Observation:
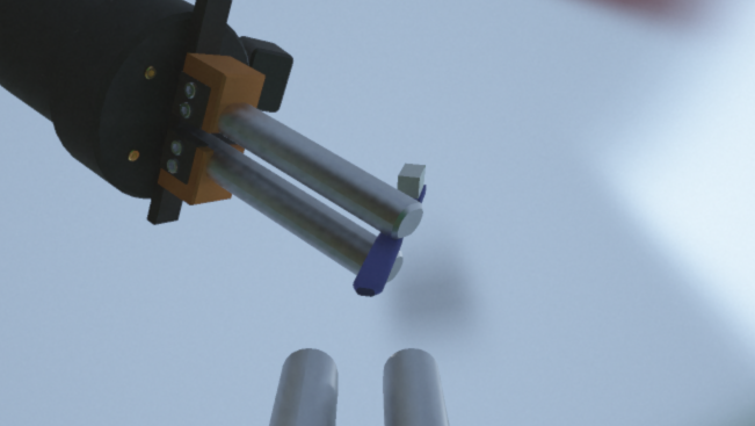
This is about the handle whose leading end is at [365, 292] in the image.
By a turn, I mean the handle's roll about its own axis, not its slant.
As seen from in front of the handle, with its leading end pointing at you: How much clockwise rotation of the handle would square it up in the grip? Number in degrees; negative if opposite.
17
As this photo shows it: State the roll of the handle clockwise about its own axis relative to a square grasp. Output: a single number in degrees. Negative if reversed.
-17
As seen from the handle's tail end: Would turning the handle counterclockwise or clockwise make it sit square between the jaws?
counterclockwise
